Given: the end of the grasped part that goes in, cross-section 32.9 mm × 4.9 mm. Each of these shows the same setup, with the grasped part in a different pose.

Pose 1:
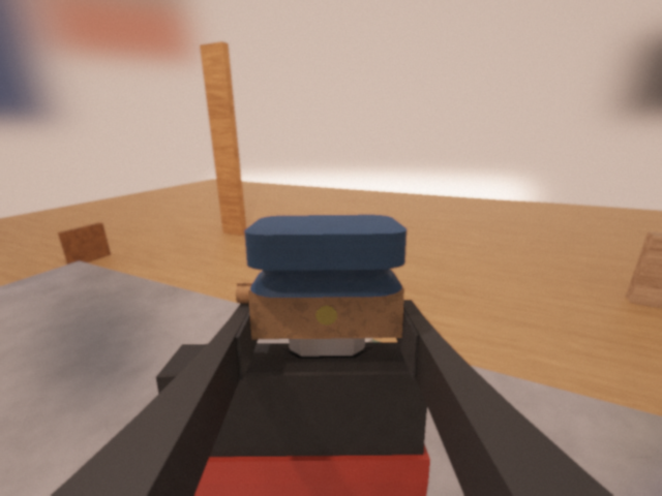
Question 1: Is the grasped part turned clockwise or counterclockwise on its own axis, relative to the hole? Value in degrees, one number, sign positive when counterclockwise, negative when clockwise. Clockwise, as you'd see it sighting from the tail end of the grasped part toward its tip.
0
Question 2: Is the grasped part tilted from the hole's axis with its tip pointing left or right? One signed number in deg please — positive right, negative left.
0
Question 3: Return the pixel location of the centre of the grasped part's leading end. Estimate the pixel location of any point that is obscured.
(327, 352)
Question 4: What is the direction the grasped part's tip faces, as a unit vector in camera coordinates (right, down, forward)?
[0.01, 0.97, 0.25]

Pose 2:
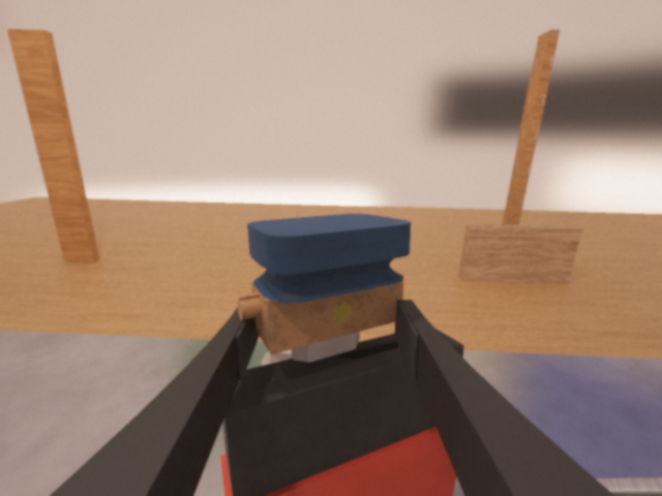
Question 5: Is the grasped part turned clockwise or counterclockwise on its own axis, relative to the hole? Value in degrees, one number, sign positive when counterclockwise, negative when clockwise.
3
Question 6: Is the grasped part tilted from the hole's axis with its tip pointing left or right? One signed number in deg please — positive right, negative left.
0
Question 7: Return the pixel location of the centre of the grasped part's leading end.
(330, 352)
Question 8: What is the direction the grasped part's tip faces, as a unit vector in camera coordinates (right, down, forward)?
[0.02, 0.98, 0.22]

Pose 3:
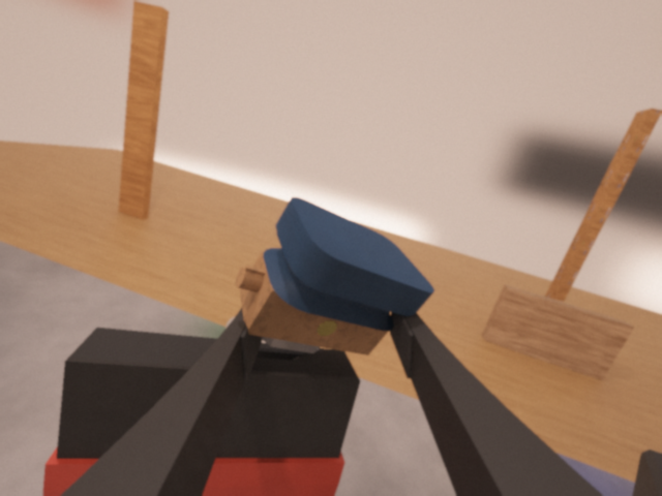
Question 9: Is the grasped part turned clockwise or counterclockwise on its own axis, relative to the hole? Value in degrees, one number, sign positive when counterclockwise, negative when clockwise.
12
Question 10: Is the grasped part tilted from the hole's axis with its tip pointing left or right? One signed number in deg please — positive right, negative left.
-18
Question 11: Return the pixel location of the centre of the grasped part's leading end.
(291, 345)
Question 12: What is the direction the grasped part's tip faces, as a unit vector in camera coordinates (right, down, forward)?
[-0.51, 0.79, 0.34]
